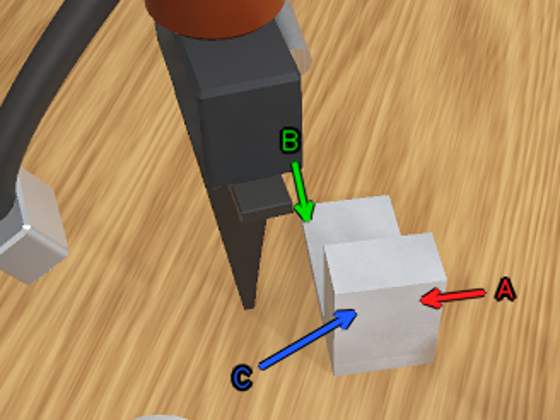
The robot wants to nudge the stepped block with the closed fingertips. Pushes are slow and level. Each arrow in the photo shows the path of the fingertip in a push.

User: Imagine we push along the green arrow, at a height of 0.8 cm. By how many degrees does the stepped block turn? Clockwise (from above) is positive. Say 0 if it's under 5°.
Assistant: 0
